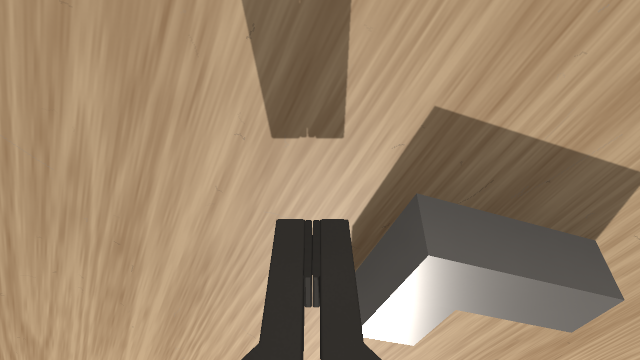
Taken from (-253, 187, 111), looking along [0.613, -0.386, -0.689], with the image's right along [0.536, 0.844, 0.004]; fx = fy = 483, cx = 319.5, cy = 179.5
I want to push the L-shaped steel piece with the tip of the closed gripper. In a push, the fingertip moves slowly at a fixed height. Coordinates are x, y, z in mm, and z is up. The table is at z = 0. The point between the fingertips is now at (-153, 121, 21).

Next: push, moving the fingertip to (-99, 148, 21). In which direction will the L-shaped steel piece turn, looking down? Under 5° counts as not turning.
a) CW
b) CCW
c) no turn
c

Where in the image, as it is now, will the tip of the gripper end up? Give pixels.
(459, 289)
